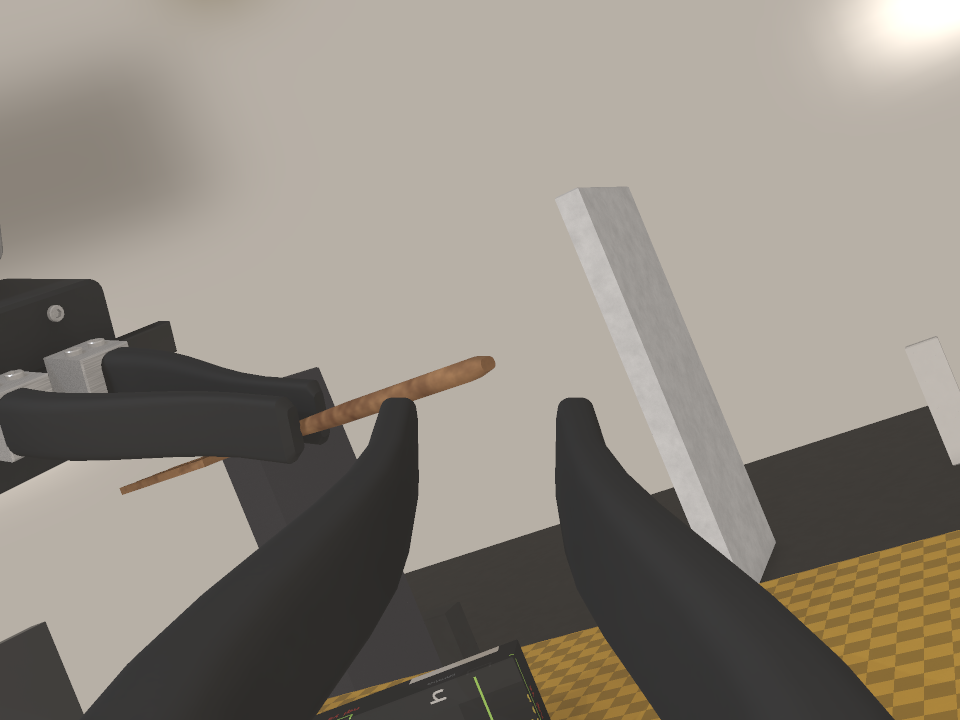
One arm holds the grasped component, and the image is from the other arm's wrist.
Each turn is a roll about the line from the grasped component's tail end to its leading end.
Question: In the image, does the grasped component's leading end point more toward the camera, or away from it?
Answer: toward

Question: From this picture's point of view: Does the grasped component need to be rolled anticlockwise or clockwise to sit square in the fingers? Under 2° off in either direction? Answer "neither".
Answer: anticlockwise

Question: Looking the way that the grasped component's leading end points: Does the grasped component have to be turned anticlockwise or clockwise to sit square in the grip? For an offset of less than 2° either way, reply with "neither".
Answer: clockwise

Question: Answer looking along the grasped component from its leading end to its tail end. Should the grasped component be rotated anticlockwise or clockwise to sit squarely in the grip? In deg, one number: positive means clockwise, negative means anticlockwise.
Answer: -6.8
